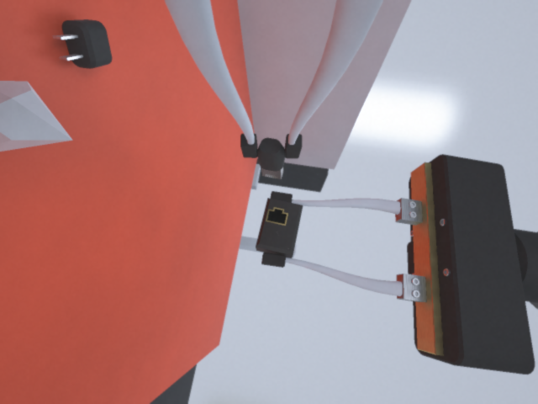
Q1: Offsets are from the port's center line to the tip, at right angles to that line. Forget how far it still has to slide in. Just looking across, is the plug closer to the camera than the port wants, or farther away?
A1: farther away
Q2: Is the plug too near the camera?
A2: No
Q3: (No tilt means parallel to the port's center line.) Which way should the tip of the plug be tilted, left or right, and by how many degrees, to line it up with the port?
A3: Left, 3 degrees
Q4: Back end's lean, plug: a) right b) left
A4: b
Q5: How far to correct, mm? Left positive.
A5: -3.6 mm
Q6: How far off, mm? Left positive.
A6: 3.6 mm
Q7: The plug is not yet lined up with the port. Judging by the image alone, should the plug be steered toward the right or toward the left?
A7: Toward the right
